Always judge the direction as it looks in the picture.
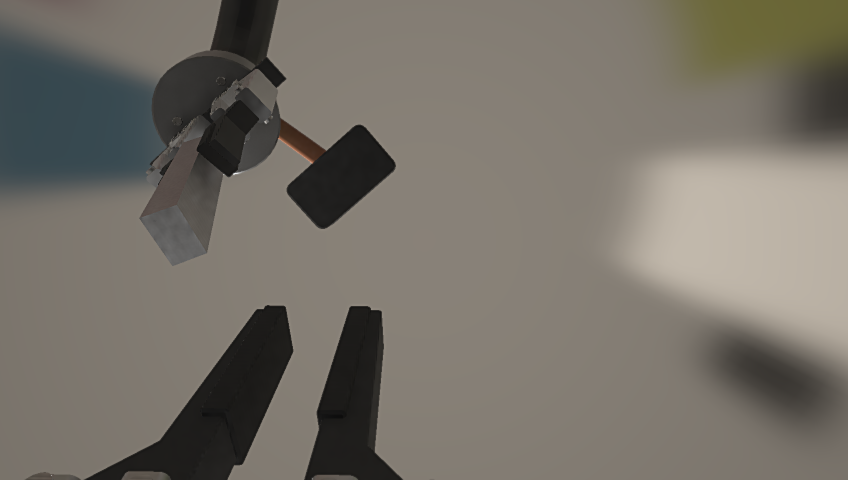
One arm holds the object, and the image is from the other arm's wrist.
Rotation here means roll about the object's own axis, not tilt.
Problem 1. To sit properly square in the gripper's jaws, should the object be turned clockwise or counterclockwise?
Counterclockwise
